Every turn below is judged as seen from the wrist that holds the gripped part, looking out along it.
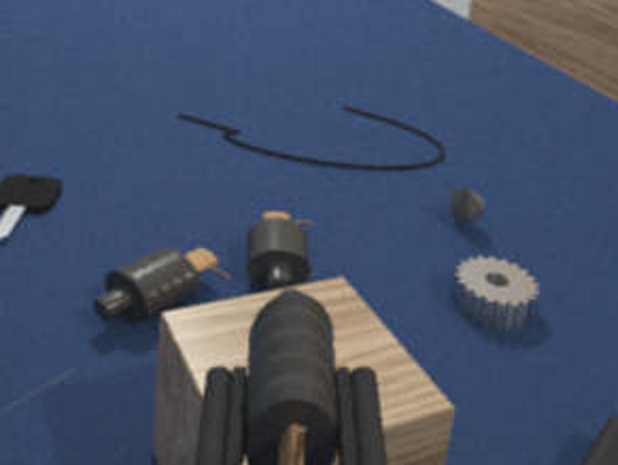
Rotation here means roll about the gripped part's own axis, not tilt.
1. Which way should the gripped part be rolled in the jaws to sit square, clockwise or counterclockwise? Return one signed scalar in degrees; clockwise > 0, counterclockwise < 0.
-6
